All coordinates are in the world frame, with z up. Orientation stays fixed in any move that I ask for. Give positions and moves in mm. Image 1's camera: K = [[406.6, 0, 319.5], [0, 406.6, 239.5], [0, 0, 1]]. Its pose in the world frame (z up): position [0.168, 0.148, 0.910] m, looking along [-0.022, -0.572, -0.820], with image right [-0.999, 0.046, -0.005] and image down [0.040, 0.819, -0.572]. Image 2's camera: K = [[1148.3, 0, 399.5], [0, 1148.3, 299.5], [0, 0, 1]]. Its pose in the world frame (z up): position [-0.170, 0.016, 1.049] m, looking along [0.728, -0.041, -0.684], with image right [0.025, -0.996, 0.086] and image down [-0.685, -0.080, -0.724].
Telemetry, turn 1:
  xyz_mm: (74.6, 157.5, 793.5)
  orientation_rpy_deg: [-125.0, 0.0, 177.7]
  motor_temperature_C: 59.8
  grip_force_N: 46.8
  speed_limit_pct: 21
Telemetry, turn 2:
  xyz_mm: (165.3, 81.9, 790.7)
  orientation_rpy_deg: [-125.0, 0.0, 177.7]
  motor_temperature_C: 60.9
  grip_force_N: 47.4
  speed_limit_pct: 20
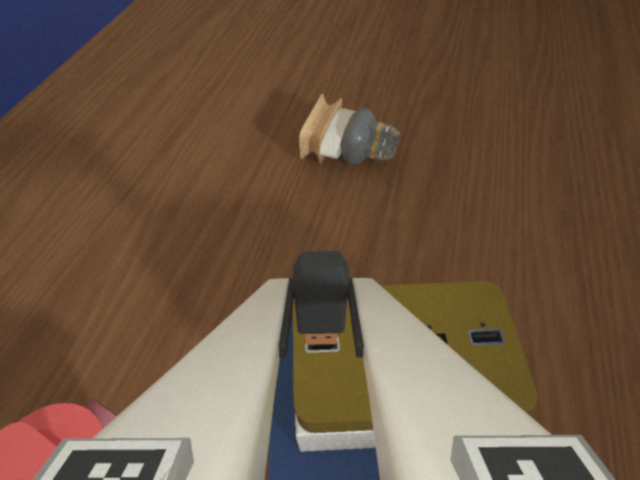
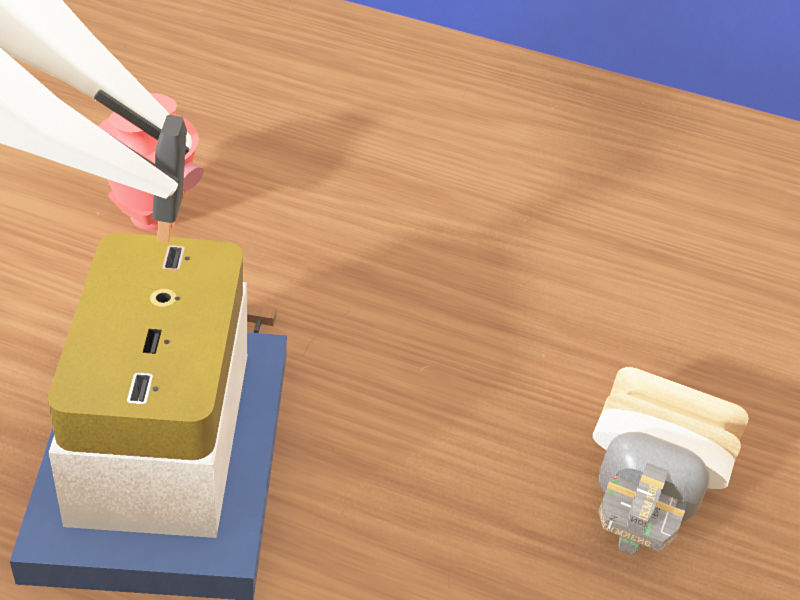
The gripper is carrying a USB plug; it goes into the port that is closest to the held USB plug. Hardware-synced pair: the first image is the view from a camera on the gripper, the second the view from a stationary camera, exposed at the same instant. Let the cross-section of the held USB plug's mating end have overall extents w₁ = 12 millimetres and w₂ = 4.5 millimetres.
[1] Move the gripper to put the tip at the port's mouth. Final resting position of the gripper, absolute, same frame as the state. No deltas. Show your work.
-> Now at (165.3, 81.9, 790.7)
Move by (-0.6, -2.4, -12.1)
x: 165.3 - 0.6 = 164.7
y: 81.9 - 2.4 = 79.5
z: 790.7 - 12.1 = 778.6
Answer: (164.7, 79.5, 778.6)
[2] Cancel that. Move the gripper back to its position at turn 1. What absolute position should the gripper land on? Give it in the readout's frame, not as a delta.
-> (74.6, 157.5, 793.5)
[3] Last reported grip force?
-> 47.4 N
